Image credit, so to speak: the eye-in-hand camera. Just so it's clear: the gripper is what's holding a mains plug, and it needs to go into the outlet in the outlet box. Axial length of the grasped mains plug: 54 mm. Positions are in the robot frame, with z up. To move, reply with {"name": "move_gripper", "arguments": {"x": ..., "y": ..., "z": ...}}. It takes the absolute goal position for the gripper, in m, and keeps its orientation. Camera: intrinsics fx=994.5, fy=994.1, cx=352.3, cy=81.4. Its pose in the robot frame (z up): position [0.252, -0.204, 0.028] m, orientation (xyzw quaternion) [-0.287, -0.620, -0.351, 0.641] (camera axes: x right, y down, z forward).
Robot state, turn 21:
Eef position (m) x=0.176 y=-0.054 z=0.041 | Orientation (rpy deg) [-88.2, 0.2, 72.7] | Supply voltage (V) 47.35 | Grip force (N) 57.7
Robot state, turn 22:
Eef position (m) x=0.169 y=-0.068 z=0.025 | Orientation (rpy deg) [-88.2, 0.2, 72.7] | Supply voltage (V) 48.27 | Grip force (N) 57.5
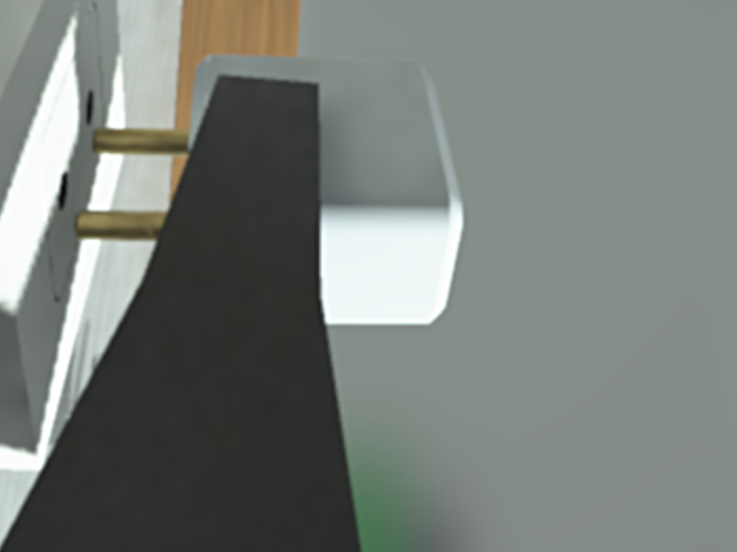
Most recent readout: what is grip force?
57.5 N
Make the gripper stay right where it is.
{"name": "move_gripper", "arguments": {"x": 0.169, "y": -0.068, "z": 0.025}}
